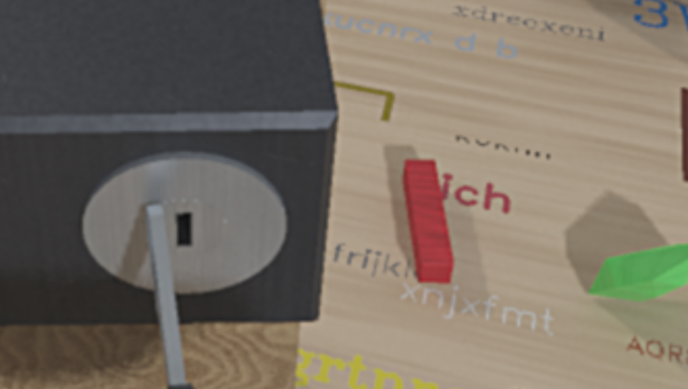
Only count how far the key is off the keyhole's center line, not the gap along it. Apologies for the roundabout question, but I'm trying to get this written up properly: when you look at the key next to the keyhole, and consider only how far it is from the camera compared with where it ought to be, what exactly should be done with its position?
Move it farther from the camera

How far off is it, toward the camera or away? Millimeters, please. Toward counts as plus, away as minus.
+5.5 mm

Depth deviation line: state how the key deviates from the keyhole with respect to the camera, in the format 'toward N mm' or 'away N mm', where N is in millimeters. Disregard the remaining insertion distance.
toward 5.5 mm

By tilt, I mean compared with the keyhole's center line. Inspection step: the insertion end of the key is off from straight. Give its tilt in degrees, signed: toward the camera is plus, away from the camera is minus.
14°

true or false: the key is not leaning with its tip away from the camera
true

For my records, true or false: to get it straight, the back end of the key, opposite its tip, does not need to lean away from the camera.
True

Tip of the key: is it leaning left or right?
Left.

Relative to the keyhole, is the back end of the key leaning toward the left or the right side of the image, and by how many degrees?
Toward the right side, 6 degrees

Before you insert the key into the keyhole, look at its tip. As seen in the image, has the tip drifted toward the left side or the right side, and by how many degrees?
The left side, 6 degrees

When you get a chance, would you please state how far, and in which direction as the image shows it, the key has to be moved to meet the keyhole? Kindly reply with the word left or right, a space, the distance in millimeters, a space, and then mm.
right 4.8 mm

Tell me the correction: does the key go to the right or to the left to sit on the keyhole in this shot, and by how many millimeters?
To the right, 4.8 millimeters

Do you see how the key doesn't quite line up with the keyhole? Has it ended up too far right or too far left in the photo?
It's ended up too far left.
